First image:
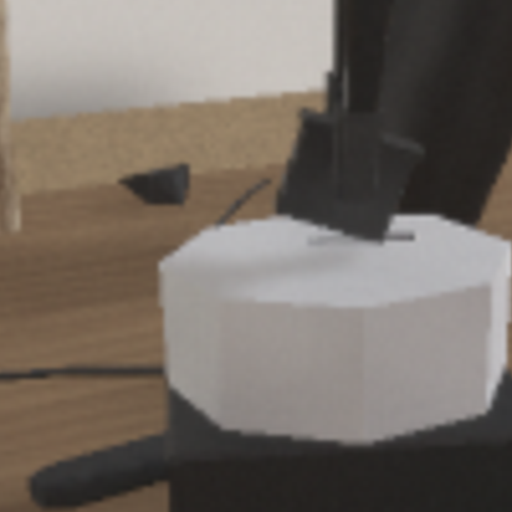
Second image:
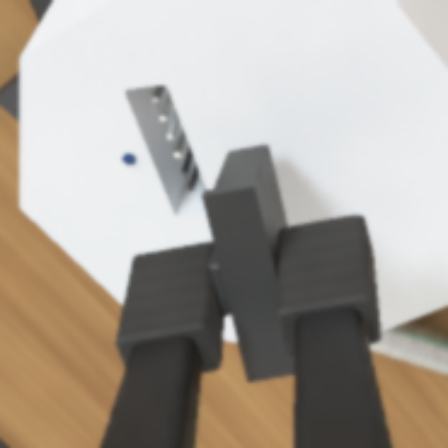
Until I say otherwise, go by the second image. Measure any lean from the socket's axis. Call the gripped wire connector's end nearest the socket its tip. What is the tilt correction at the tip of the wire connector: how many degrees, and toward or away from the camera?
21.6° toward the camera
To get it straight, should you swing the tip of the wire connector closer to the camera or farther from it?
closer
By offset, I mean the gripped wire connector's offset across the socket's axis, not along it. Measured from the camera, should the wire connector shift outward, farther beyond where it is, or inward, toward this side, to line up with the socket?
Inward
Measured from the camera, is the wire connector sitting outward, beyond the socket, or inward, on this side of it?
Outward
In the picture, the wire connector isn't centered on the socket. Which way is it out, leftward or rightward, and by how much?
Rightward, 14.1 mm
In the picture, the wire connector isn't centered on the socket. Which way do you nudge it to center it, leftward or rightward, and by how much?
Leftward, 14.1 mm
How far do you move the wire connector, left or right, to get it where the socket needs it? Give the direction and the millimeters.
14.1 mm left
